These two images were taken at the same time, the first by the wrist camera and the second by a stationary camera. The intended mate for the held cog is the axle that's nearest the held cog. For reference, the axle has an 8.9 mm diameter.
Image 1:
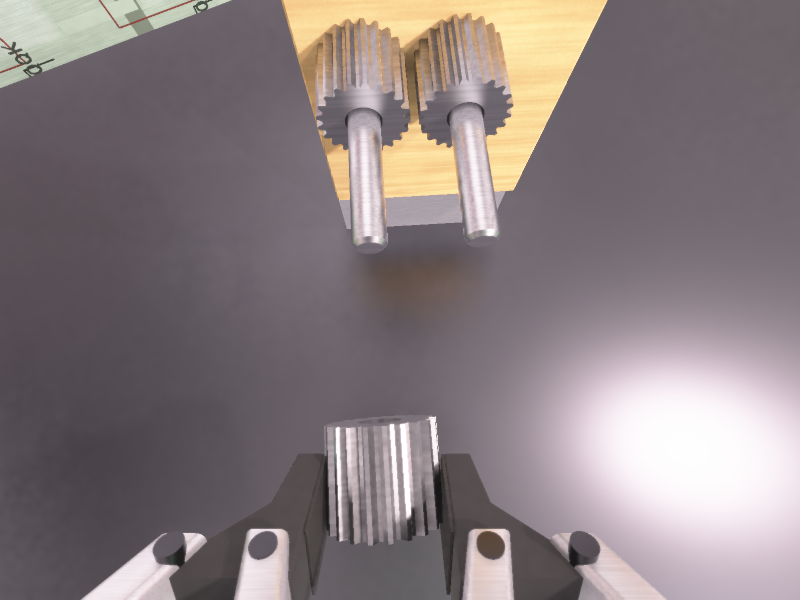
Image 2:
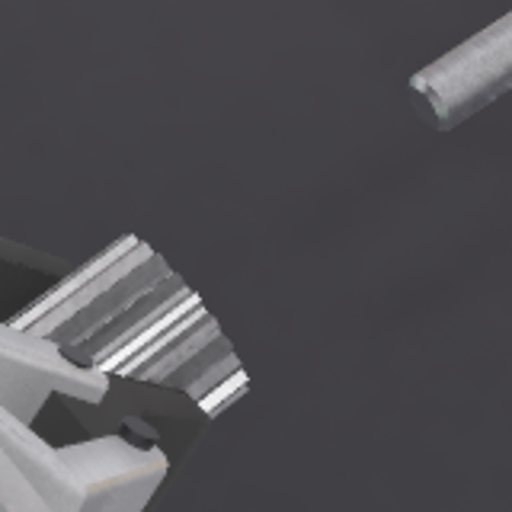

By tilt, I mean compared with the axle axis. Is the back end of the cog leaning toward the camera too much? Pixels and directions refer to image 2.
No

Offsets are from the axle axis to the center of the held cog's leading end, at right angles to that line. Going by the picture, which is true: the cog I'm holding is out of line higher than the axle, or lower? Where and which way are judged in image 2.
lower

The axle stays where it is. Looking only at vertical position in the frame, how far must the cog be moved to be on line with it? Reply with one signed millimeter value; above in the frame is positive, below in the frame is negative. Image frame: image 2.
+4.9 mm

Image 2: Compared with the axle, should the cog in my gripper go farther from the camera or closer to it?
It should go closer to the camera.

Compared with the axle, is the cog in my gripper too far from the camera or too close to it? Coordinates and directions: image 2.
It's too far from the camera.

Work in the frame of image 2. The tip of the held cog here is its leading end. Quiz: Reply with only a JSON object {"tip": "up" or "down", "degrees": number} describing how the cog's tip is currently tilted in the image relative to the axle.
{"tip": "up", "degrees": 3}

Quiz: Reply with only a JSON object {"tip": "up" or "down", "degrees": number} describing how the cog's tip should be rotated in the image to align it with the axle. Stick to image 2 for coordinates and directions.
{"tip": "down", "degrees": 3}
